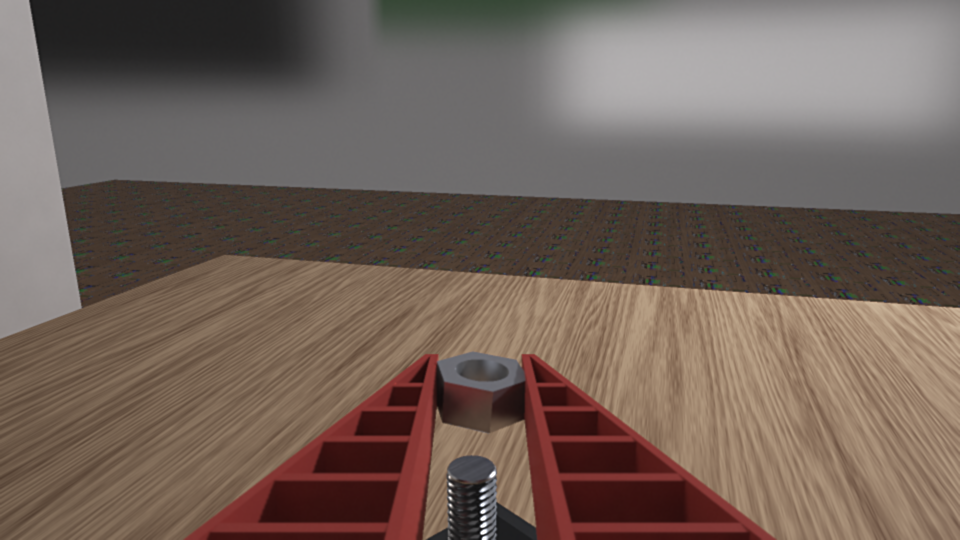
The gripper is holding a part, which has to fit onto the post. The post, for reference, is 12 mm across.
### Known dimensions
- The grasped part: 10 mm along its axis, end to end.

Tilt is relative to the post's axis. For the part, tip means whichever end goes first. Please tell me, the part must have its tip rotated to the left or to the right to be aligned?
To the right.

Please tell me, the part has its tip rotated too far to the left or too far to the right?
Too far to the left.

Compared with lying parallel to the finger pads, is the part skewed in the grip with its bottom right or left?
Left

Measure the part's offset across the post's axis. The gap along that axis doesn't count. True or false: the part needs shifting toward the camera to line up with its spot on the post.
True

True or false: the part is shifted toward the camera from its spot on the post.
False

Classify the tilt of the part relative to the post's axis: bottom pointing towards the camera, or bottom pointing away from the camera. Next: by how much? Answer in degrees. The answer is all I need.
0°

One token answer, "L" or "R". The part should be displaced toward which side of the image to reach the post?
L

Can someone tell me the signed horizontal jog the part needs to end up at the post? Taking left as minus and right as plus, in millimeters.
-1.8 mm
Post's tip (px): (471, 467)
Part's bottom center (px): (479, 410)
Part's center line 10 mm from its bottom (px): (482, 370)
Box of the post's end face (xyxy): [447, 454, 496, 481]
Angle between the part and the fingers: 90°
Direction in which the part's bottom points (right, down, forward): [-0.07, 0.96, 0.26]
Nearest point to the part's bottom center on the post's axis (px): (471, 416)
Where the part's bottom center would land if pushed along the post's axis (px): (479, 461)
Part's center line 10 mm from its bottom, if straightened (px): (479, 370)
